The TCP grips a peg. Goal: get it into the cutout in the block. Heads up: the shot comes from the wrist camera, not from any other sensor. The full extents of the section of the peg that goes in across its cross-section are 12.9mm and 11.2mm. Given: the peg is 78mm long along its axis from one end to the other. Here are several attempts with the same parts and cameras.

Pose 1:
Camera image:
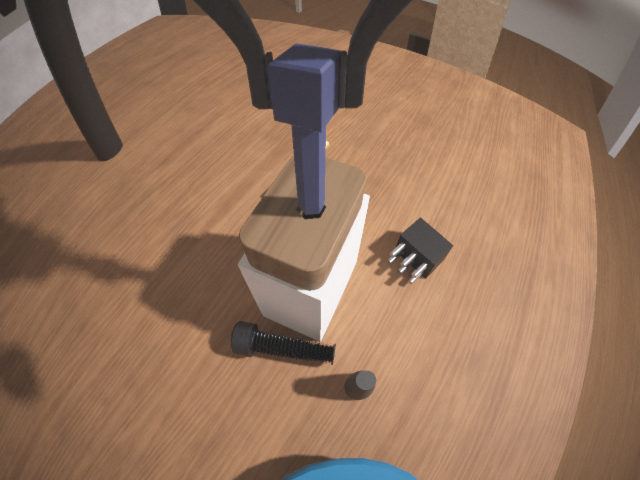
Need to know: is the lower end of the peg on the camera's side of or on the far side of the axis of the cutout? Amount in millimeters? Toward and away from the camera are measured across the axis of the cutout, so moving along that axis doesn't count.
0 mm
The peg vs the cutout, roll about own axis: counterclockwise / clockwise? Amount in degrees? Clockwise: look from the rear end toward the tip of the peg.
0°
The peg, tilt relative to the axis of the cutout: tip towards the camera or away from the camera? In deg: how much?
0°
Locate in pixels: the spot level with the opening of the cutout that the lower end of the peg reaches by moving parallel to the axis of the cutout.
(311, 208)
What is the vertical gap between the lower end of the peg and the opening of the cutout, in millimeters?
2 mm

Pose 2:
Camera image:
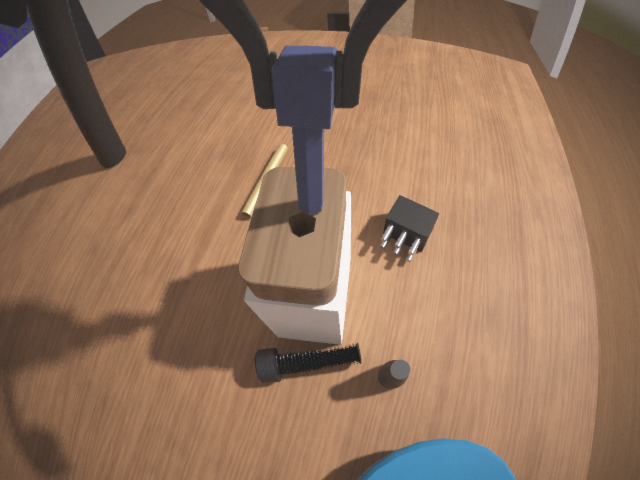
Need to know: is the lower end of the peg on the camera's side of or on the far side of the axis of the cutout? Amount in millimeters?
far side, 9 mm
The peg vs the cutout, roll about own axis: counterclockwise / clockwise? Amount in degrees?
0°
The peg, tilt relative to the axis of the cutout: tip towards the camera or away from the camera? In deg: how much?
towards, 1°
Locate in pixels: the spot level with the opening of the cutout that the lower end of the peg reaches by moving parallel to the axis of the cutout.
(311, 207)
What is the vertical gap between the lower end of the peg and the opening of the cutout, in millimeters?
1 mm

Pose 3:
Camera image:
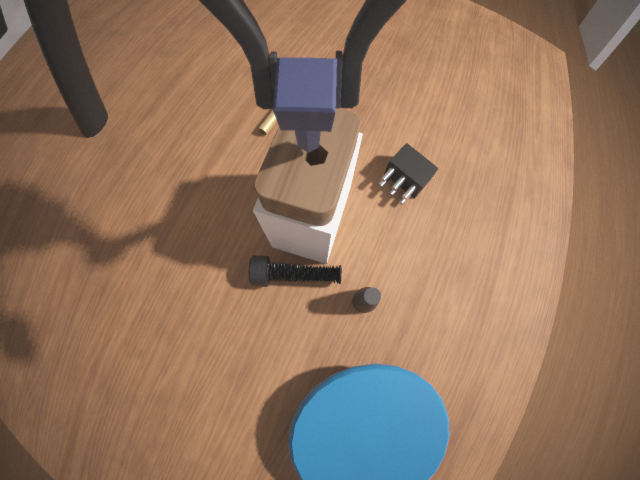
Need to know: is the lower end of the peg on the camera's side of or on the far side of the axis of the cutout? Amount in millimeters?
far side, 4 mm
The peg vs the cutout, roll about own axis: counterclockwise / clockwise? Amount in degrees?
counterclockwise, 16°
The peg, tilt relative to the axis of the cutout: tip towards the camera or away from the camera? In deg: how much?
away, 21°
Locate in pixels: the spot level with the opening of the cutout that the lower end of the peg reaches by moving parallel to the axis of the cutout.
(309, 149)
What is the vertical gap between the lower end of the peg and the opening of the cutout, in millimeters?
8 mm

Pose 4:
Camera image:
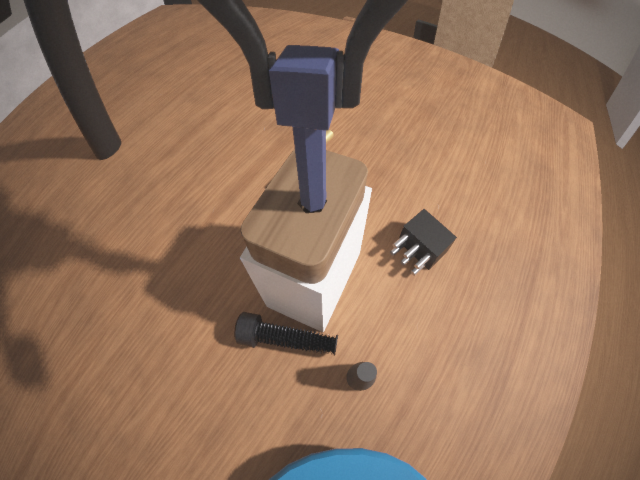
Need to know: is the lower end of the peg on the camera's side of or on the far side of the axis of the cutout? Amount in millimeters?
0 mm
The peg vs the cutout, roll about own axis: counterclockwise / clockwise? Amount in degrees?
counterclockwise, 12°
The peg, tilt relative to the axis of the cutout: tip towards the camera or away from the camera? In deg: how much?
0°
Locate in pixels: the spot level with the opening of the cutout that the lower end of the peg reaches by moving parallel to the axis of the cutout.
(313, 202)
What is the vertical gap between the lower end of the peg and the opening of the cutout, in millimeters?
0 mm

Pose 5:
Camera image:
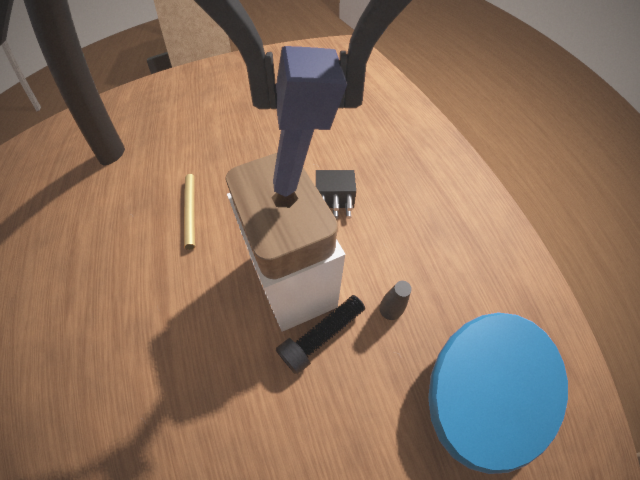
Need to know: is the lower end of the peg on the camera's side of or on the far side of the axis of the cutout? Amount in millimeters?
camera's side, 2 mm
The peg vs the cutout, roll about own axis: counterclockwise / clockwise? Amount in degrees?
clockwise, 15°
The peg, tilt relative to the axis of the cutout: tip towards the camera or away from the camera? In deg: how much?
away, 13°
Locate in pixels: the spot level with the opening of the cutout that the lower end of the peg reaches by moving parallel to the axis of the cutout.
(286, 200)
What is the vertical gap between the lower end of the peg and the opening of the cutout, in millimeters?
12 mm

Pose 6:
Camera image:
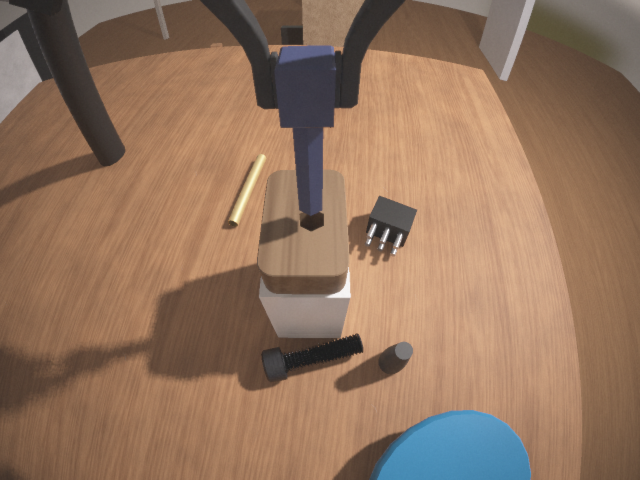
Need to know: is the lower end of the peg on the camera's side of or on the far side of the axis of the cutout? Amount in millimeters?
0 mm
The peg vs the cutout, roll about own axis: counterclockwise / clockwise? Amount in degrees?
0°
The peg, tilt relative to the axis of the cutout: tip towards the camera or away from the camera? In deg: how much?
0°
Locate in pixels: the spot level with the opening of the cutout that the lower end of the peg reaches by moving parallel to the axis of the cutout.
(311, 219)
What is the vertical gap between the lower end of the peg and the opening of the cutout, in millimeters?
11 mm

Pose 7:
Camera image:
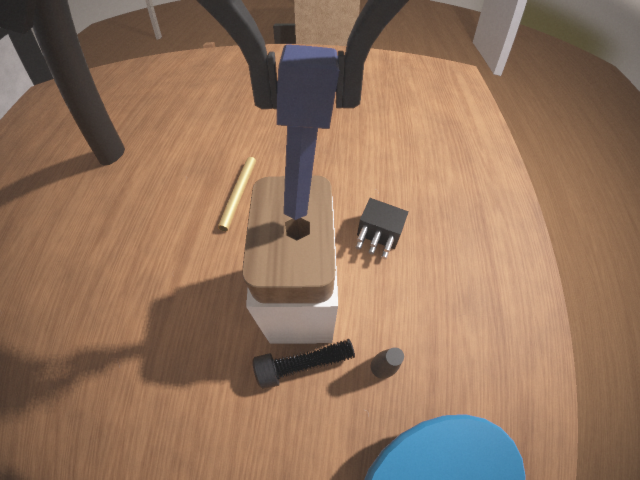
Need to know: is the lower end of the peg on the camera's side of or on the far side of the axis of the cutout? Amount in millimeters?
far side, 3 mm
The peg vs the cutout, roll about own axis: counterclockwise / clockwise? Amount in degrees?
clockwise, 1°
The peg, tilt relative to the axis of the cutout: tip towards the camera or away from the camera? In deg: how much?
towards, 3°
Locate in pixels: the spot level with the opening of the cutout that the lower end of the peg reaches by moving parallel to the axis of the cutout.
(296, 224)
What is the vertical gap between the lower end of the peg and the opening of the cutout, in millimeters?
12 mm

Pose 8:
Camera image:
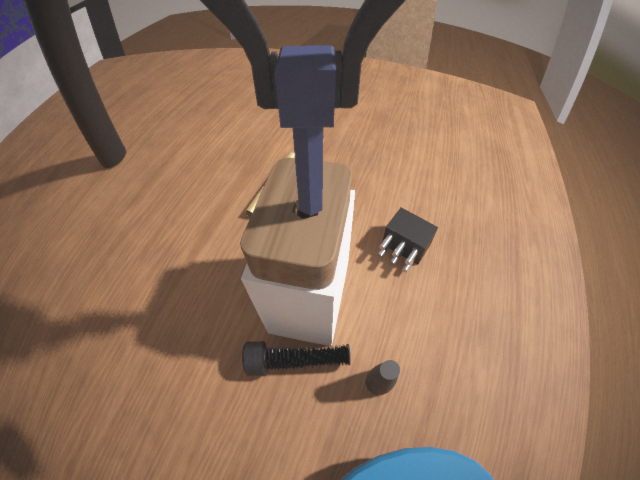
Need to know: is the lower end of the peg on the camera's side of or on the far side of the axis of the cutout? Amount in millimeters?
camera's side, 1 mm
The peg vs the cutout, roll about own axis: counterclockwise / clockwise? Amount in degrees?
counterclockwise, 12°
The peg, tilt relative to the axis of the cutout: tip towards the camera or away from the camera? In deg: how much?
away, 4°
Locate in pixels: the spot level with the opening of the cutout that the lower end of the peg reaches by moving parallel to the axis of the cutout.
(311, 208)
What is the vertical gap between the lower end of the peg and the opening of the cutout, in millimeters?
2 mm
